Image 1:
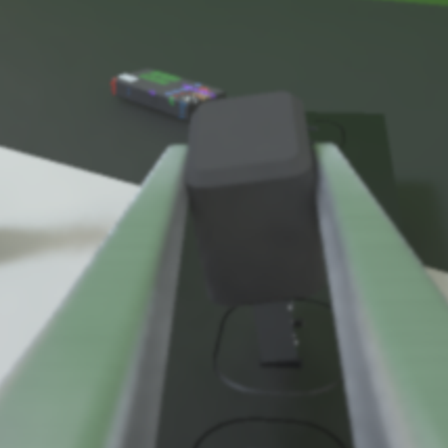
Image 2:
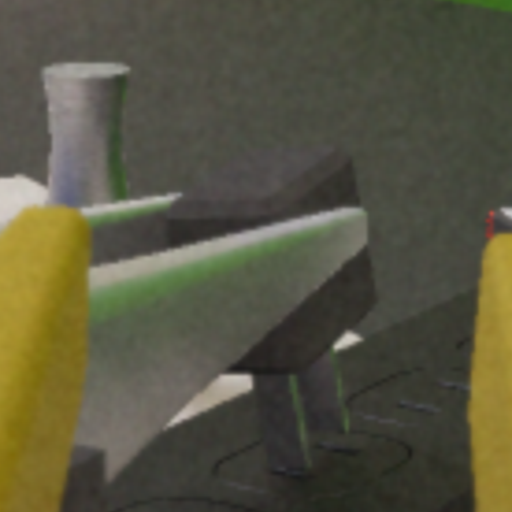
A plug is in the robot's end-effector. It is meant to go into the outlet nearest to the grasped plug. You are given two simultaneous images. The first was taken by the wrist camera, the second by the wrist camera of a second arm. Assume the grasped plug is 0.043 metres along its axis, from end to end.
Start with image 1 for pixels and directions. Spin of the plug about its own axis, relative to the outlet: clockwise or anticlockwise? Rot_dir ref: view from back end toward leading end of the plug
Anticlockwise
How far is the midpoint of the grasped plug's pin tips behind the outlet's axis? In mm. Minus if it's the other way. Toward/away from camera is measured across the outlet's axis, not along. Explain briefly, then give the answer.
Image 1: leading end at (278, 334), outlet at (282, 341)
Image 2: leading end at (310, 450), outlet at (314, 460)
Let g be the gap along the axis, d the offset away from image 1's camera, and s the offset to the right in image 1
s ≈ -0.7 mm
In image 1 it looks 1.3 mm out along the axis: 0.83 g + 0.56 d = 1.3
In image 2 it looks -0.6 mm across the axis (right is positive): 0.49 d + 0.87 s = -0.6
Solving: g = 1.6 mm, d = 0.0 mm
Answer: 0.0
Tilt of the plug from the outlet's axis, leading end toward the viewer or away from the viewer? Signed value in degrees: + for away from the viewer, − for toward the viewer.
8
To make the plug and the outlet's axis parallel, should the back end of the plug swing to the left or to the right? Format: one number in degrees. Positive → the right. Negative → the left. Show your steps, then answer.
Leading end at (278, 334)
30 mm back along its center line: (256, 195)
If it were straight, that would be at (278, 182)
The difference has a component of 21.7 px to the left
At about 5.86 px/mm, that's 21.7 / 5.86 = 3.7 mm
Its back end leans asin(3.7 / 30) = 7° that way, so its leading end points to the right
Answer: 7
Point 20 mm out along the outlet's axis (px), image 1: (282, 242)
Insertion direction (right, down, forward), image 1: [0.01, 0.96, 0.29]
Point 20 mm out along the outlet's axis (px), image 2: (314, 328)
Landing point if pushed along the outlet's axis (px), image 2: (310, 459)
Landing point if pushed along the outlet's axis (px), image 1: (278, 341)
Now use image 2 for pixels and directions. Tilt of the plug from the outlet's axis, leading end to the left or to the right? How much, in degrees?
Right, 10°
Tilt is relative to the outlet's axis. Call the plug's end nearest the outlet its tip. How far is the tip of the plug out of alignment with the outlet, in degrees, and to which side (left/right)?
10 degrees, right
